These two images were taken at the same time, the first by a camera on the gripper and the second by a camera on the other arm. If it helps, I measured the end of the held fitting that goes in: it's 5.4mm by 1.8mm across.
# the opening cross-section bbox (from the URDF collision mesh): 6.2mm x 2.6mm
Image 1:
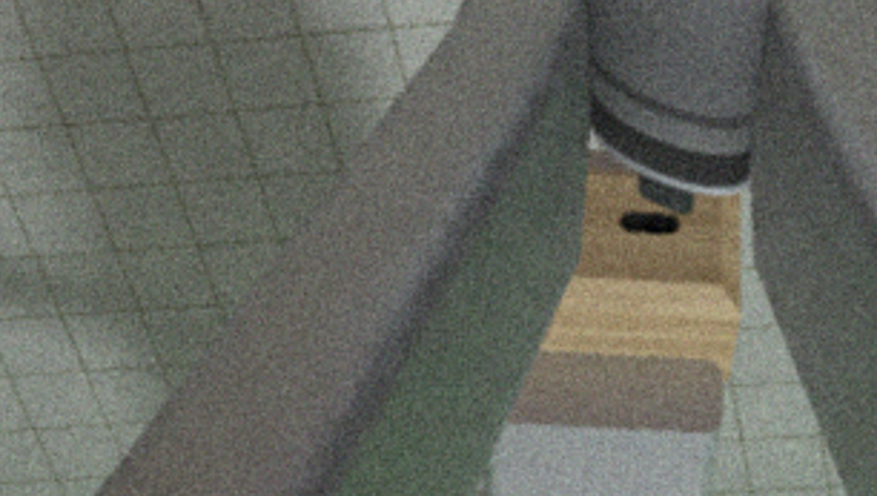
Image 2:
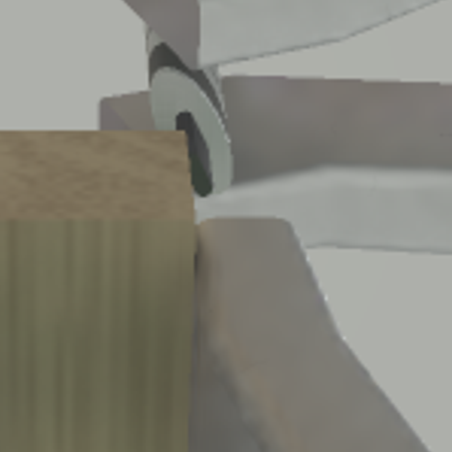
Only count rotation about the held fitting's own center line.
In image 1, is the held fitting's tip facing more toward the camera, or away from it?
away
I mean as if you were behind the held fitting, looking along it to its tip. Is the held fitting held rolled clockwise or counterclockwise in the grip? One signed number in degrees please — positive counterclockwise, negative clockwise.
-25
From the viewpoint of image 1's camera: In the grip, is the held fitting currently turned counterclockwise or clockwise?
clockwise
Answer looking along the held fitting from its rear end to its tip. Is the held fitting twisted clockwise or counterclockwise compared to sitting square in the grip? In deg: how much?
clockwise, 25 degrees
